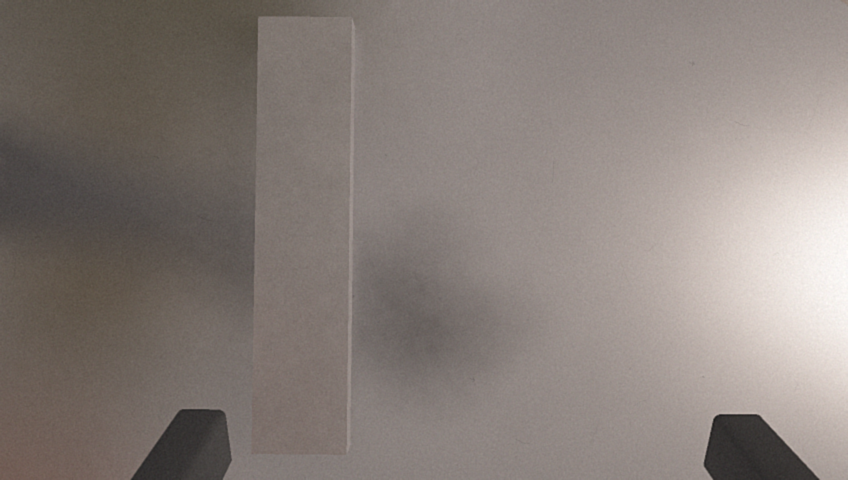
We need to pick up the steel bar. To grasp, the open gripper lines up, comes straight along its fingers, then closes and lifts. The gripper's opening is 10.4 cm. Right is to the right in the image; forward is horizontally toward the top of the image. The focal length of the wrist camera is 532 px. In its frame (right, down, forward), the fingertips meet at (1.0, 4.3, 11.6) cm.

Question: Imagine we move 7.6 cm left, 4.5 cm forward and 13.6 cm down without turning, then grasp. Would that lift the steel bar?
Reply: Yes
